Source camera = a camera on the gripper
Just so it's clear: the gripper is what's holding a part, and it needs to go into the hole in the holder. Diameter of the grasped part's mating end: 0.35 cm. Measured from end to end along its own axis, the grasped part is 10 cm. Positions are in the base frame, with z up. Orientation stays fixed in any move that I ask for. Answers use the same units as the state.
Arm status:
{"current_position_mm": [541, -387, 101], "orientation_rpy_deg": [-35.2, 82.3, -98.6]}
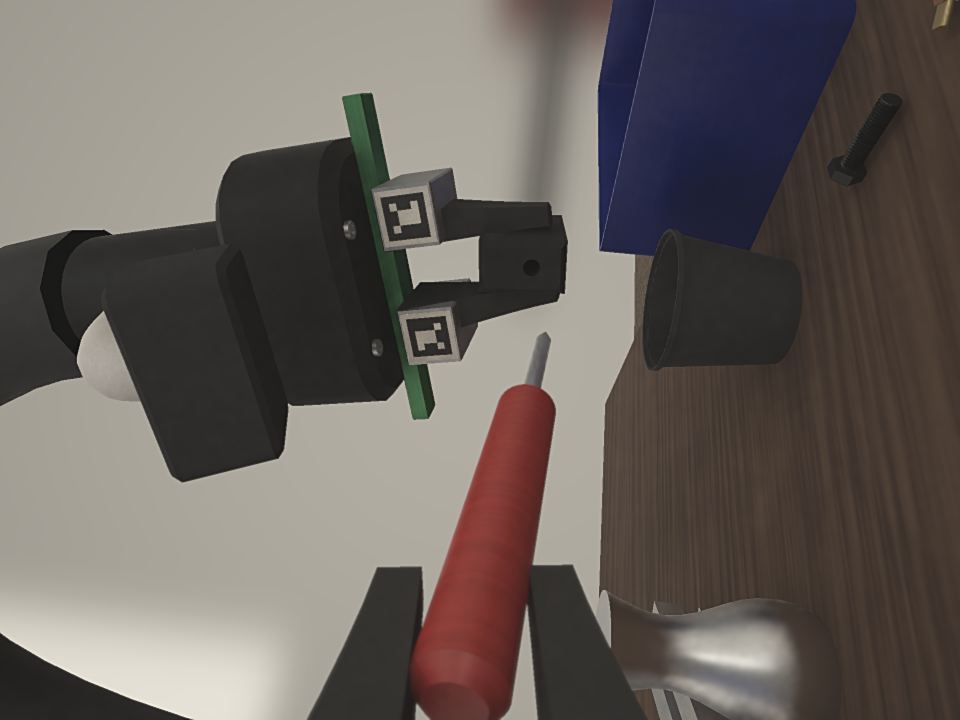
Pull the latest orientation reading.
[-35.2, 82.3, -98.6]
